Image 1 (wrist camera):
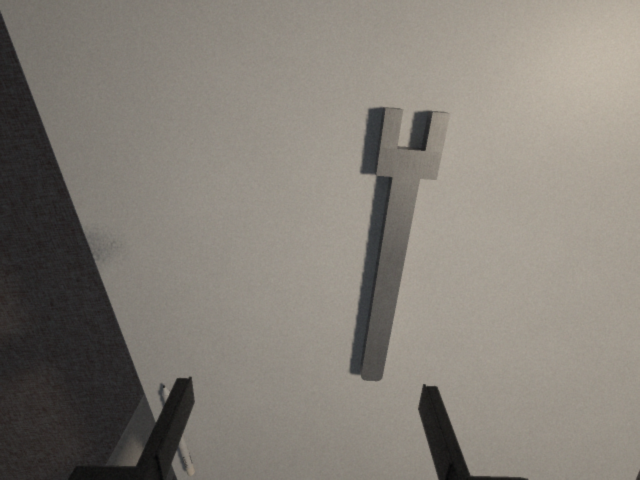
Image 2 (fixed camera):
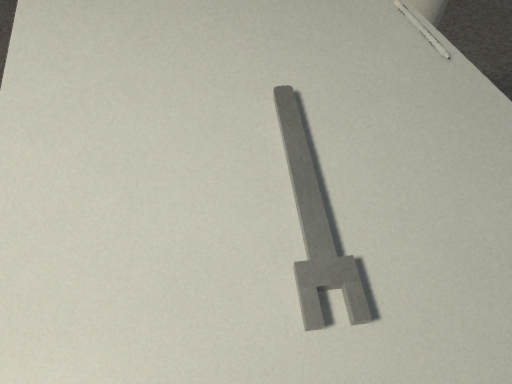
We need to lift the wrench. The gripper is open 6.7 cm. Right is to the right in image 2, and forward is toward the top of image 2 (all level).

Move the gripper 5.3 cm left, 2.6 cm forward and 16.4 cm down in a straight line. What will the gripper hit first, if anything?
Nothing
